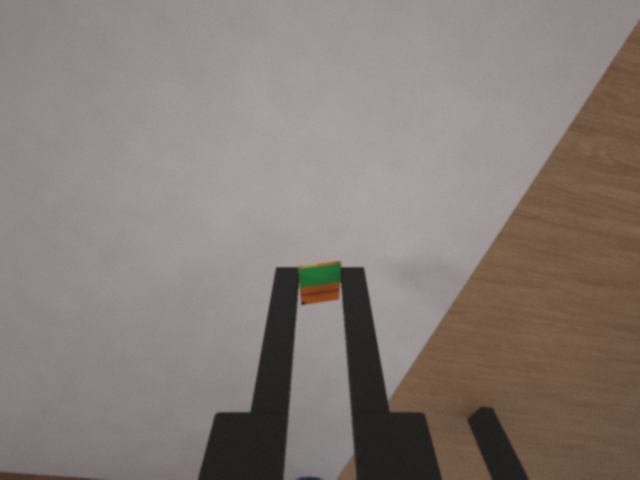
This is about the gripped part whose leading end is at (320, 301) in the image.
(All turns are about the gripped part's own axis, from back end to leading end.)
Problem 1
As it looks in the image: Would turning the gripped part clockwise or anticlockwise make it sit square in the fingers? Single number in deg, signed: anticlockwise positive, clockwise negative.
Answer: -10
